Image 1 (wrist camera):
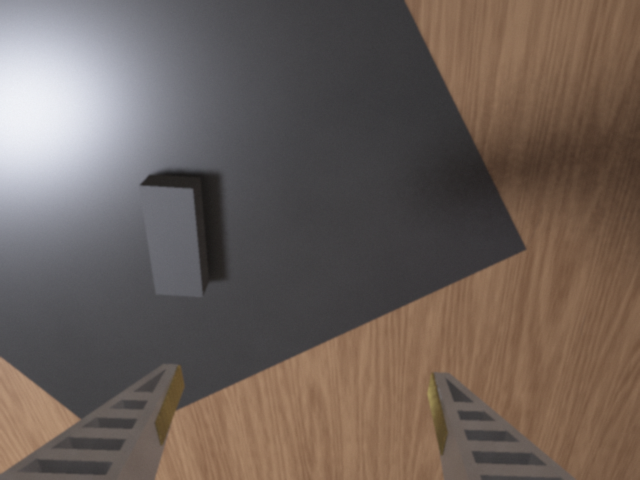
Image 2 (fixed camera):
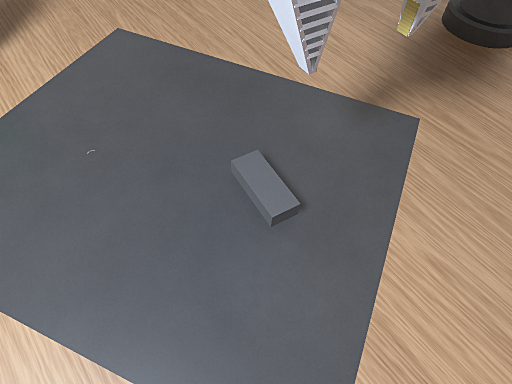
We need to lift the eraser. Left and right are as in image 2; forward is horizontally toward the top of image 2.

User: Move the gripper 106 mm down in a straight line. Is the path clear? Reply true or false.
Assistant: false
